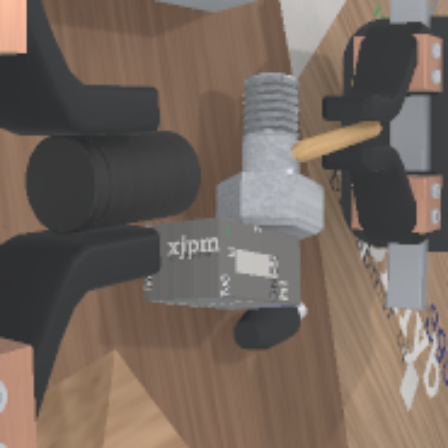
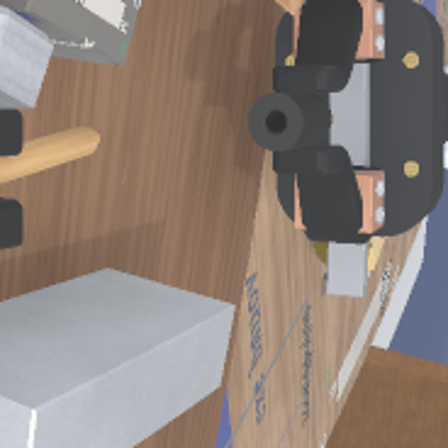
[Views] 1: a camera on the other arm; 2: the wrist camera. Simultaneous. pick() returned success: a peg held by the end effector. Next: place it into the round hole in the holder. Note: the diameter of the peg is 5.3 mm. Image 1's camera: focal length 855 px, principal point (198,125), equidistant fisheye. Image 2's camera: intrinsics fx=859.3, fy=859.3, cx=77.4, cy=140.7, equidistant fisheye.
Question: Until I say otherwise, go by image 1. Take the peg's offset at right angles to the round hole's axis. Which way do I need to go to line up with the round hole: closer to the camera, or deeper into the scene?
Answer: Closer to the camera.
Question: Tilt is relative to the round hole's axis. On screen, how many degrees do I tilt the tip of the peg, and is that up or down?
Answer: 6°, up
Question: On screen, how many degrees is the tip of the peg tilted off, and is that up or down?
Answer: 6°, down
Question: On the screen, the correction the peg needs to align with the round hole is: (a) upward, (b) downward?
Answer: (b) downward
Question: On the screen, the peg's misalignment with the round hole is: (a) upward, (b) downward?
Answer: (a) upward
